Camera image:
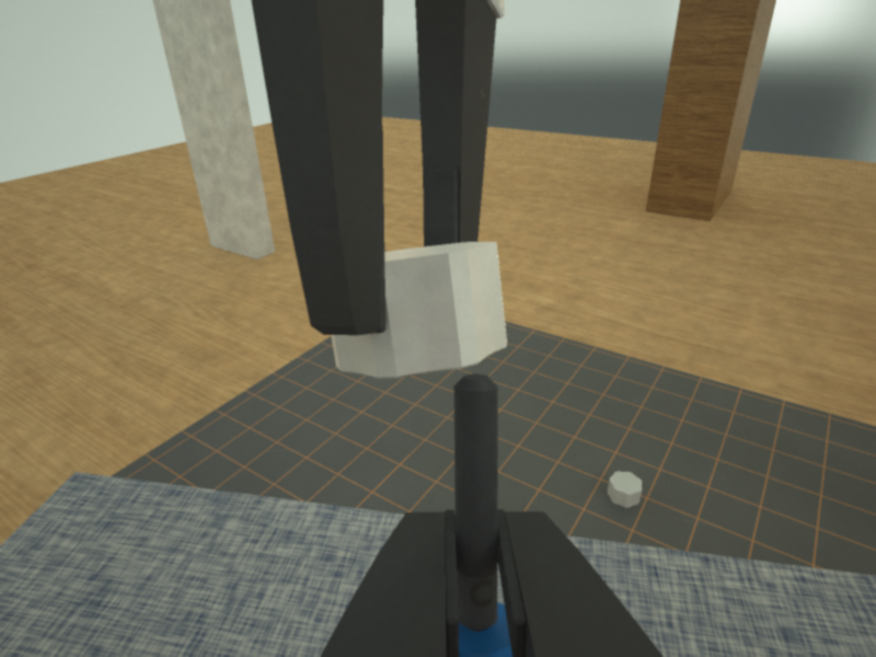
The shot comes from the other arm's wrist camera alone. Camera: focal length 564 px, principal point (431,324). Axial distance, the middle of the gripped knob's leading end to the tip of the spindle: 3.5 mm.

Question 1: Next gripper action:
Swing the gripped knob's back end 6° to the right and 3° further from the camera, pivoting on its leading end. Shift the gripped knob 7.7 mm to the right. Then slide it straight on.
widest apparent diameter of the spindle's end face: 25 px
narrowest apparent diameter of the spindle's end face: 6 px
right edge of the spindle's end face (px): (488,376)
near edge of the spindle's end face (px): (476,379)
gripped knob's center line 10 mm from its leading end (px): (412,284)
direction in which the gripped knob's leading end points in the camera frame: [0.13, 0.97, 0.18]
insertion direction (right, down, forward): [0.02, 0.99, 0.13]
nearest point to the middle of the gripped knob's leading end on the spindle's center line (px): (475,353)
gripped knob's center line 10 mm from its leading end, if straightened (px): (420,283)
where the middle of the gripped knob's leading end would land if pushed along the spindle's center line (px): (422,376)
